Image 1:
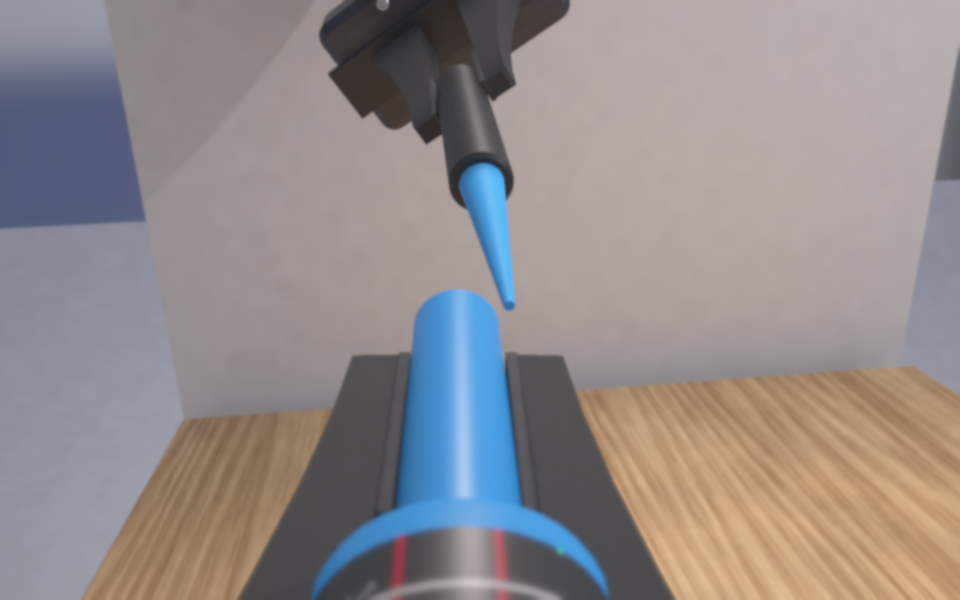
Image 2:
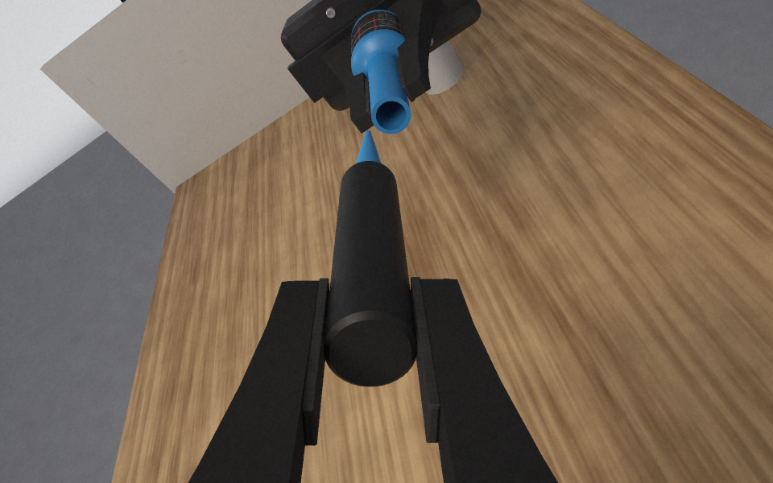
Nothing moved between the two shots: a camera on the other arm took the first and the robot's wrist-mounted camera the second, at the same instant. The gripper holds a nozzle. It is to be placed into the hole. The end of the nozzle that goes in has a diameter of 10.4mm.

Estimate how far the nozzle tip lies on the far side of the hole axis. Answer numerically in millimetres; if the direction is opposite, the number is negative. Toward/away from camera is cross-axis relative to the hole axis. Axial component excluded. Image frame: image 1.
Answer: -0.4

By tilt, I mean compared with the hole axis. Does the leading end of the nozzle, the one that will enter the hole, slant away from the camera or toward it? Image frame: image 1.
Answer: away

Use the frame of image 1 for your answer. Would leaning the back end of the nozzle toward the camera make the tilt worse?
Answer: Yes

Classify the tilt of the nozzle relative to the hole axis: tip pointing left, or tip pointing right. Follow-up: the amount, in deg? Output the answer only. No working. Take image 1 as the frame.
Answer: Right, 2.7°

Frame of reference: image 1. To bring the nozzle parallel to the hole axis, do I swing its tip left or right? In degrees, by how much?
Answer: Left, 2.7°
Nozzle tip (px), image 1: (509,305)
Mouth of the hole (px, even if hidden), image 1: (456,327)
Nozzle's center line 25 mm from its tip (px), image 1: (493,237)
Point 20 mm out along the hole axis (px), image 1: (455,278)
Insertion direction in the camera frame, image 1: [0.04, 0.44, -0.90]
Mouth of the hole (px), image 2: (391,115)
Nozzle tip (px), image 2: (368,133)
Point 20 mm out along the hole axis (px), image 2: (394,139)
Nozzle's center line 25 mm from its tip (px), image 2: (368,156)
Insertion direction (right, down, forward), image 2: [-0.05, -0.56, 0.82]
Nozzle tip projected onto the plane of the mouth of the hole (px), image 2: (367,126)
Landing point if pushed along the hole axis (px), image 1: (511,320)

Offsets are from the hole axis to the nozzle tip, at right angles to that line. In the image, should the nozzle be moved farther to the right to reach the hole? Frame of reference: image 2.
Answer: Yes

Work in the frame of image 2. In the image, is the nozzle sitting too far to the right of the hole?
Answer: No
